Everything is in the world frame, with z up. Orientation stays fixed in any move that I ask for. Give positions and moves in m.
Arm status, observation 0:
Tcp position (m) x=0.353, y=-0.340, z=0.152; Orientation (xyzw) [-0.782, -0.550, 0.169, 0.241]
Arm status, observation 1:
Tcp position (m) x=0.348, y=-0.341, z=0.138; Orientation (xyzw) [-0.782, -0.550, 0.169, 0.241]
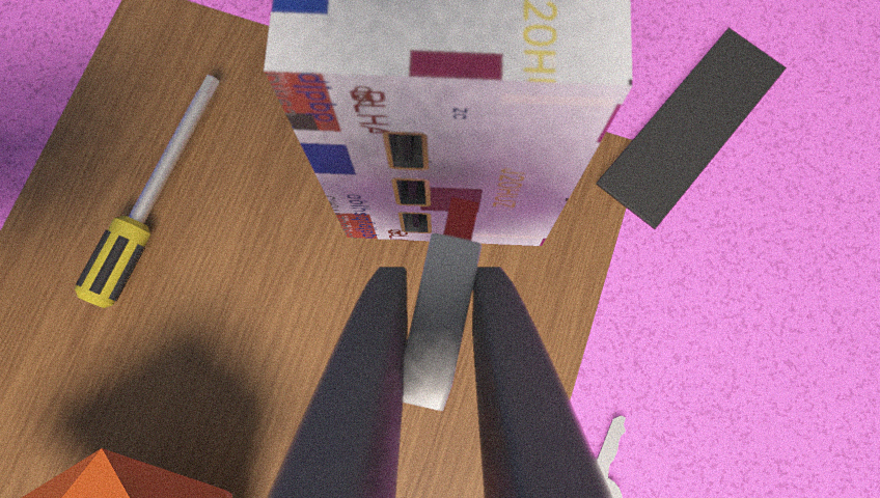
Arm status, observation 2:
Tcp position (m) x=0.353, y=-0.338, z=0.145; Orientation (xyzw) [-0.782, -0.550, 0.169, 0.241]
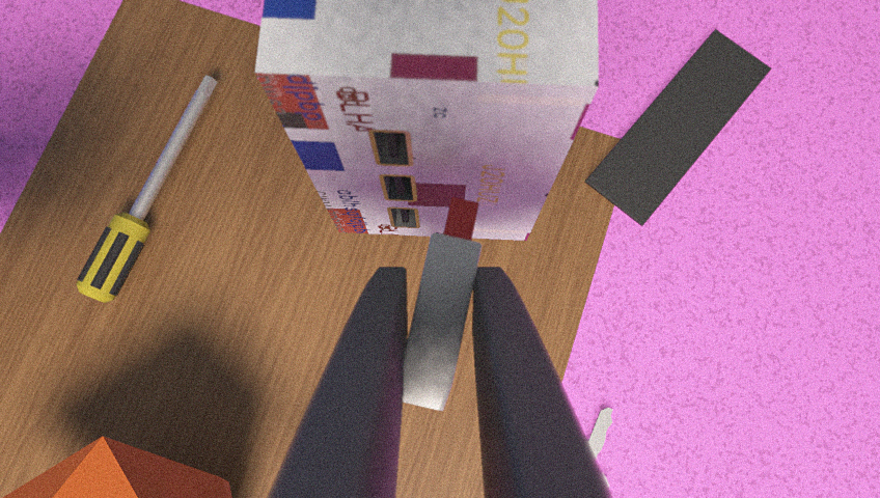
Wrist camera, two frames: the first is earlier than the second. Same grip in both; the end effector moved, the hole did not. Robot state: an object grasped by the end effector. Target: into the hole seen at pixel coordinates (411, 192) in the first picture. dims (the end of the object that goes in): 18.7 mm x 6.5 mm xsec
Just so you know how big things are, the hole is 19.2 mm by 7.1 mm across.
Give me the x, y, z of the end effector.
x=0.353, y=-0.338, z=0.145
